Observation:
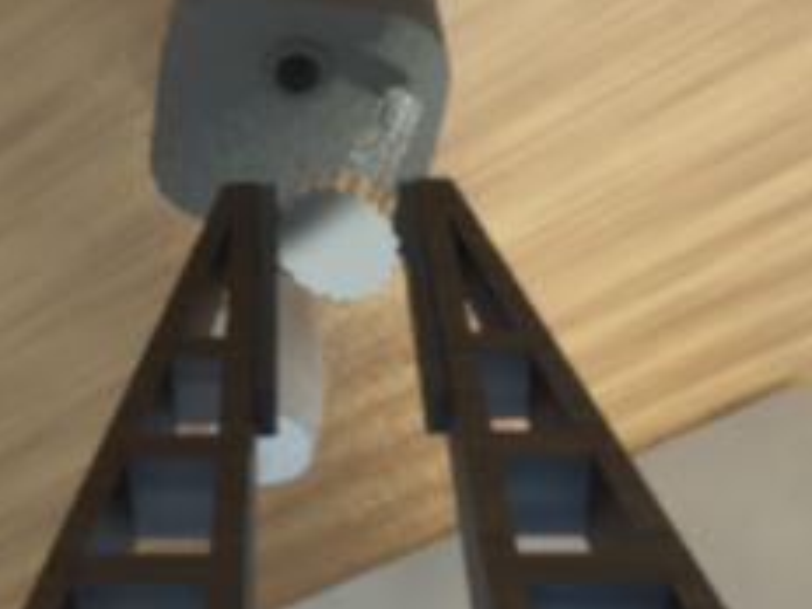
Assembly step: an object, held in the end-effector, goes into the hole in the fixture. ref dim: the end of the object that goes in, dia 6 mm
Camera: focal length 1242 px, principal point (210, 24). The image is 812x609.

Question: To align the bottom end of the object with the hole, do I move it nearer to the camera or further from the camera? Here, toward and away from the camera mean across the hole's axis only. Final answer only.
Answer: nearer
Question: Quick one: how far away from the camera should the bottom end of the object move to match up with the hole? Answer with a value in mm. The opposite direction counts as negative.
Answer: -4.3
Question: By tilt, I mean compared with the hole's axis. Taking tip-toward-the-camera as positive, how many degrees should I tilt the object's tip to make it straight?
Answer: 9 degrees
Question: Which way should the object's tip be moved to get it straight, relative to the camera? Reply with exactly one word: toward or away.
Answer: toward
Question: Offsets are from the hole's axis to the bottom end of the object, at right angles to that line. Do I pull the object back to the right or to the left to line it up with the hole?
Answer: left
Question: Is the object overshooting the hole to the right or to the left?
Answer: right
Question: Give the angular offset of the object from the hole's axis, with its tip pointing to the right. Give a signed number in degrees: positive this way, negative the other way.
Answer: +14
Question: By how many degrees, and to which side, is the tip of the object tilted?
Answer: 14° to the right
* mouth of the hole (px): (298, 74)
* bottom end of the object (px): (398, 106)
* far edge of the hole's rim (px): (299, 94)
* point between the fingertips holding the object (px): (336, 201)
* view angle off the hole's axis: 32°
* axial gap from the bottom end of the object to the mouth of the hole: 2.7 mm
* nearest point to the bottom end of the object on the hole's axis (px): (298, 85)
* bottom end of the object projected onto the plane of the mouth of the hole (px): (397, 95)
